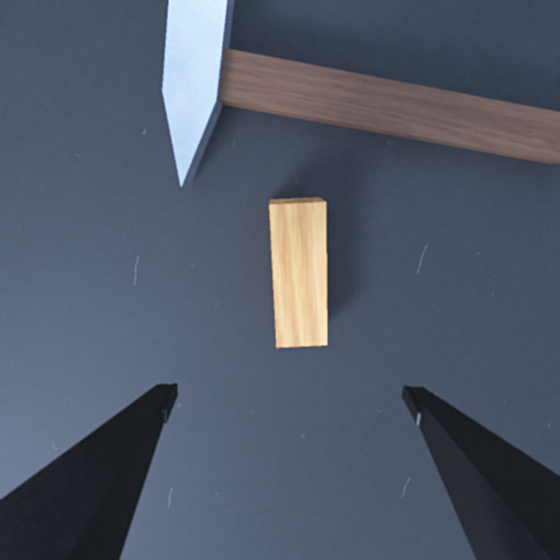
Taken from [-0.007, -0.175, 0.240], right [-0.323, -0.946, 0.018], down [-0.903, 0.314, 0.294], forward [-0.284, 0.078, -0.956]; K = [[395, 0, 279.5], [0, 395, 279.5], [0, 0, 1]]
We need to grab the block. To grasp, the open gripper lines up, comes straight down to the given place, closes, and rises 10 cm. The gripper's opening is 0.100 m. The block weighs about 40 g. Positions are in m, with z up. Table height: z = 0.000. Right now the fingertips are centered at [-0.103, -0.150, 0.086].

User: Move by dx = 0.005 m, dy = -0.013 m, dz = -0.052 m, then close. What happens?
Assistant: The fingers miss it, and close on air.

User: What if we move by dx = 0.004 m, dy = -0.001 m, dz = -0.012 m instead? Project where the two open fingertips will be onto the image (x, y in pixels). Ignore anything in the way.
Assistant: [181, 366] and [393, 369]

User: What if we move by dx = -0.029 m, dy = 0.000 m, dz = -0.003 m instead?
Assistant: [204, 436] and [414, 437]

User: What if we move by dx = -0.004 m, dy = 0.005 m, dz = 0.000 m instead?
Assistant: [170, 399] and [392, 401]

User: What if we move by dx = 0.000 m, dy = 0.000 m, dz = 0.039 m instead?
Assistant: [153, 450] and [436, 452]
